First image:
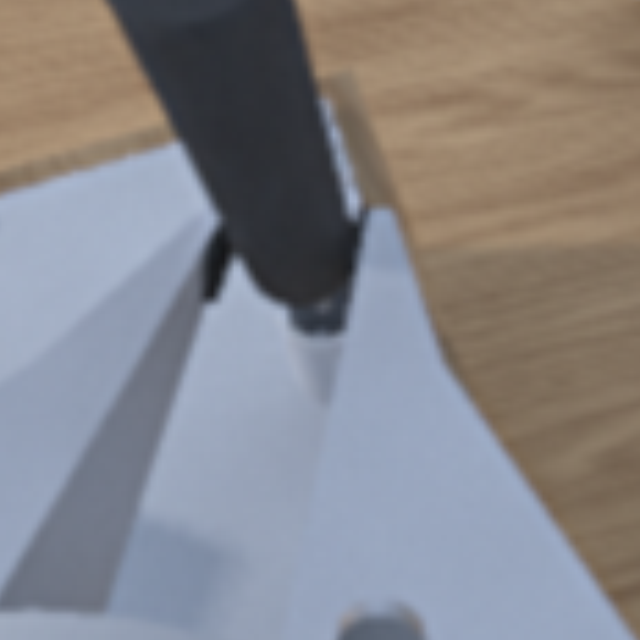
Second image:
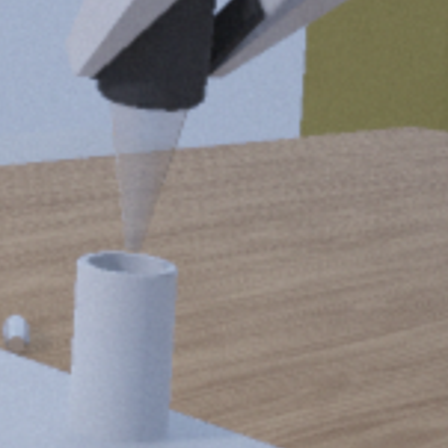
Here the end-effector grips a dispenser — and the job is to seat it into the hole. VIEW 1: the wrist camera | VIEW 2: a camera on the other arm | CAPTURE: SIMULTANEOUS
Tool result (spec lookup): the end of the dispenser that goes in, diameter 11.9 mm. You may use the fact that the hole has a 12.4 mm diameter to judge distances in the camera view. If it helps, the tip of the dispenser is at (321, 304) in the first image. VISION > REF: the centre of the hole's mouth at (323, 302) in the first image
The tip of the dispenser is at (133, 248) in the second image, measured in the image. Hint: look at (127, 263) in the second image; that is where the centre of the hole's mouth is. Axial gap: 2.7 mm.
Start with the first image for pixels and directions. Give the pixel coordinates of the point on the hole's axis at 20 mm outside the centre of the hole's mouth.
(312, 246)
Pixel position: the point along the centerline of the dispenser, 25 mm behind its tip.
(301, 251)
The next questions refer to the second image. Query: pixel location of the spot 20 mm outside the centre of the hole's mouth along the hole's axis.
(134, 135)
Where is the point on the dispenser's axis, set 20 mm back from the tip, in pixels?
(146, 123)
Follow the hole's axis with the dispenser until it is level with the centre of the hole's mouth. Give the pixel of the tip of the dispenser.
(132, 265)
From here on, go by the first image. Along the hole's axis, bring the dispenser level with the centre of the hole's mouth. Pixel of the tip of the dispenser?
(323, 311)
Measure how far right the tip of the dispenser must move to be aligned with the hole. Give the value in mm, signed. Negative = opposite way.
0.4
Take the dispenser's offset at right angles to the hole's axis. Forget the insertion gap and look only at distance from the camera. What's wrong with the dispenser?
Too close to the camera.
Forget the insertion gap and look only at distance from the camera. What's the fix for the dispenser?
Move it away from the camera.
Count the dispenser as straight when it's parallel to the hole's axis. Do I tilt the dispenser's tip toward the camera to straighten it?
Yes.
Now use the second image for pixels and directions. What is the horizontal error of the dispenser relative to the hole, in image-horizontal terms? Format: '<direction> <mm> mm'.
right 0.8 mm
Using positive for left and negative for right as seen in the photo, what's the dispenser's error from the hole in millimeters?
-0.8 mm
